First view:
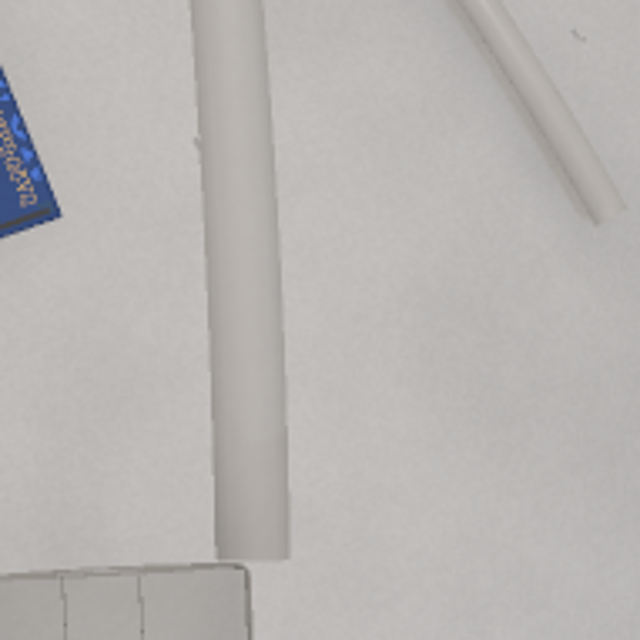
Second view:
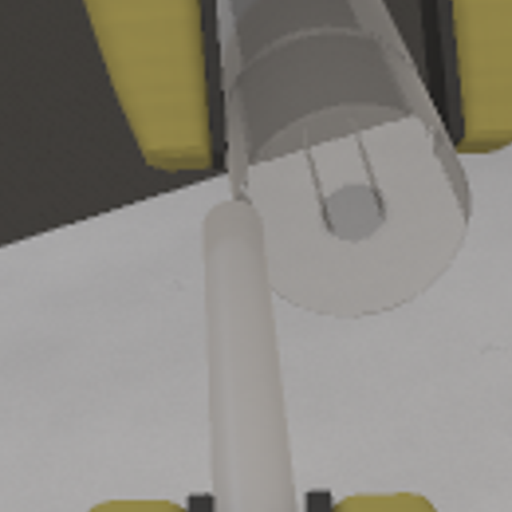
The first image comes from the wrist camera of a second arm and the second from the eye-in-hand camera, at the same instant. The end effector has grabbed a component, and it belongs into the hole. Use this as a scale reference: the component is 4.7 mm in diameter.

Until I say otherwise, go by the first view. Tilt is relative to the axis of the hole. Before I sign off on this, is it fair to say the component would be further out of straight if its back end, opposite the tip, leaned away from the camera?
No
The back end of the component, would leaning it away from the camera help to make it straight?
Yes
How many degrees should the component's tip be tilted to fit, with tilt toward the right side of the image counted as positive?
2°
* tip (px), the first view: (252, 558)
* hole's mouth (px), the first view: (100, 571)
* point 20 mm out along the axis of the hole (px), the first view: (80, 257)
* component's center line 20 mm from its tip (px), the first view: (242, 242)
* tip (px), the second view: (232, 228)
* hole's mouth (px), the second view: (354, 216)
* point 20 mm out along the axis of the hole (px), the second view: (393, 347)
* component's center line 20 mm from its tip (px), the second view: (242, 348)
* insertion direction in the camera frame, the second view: [0.01, -0.56, 0.83]
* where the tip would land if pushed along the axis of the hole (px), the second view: (232, 226)
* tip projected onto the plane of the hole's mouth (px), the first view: (253, 563)
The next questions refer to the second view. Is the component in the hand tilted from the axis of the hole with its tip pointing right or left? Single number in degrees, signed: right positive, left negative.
1
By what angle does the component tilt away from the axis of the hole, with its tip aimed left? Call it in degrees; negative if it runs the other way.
-1
